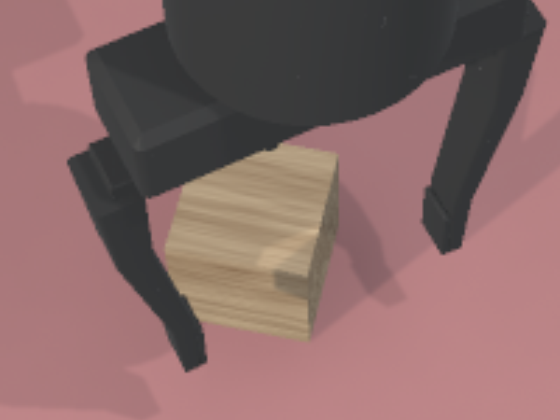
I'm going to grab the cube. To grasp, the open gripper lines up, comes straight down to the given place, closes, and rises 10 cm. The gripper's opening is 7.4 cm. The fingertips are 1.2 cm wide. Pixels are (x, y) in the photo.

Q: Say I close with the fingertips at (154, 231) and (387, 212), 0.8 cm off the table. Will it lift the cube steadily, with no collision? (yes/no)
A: yes
